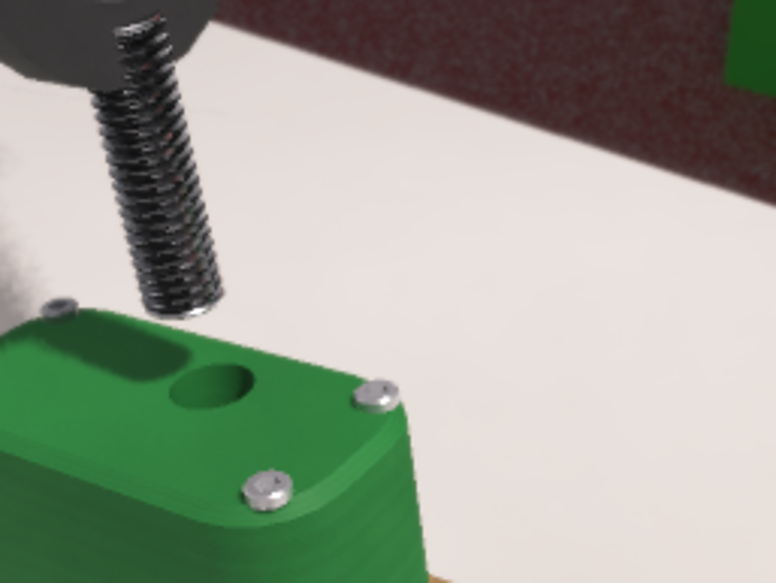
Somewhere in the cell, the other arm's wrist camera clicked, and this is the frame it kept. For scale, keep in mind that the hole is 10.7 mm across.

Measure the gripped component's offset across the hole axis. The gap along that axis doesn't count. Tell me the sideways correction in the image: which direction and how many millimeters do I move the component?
Right, 1.0 mm
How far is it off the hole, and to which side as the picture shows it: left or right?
1.0 mm to the left
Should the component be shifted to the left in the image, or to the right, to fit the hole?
It should be shifted to the right.
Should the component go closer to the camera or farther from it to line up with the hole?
Closer
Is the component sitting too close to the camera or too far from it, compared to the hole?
Too far
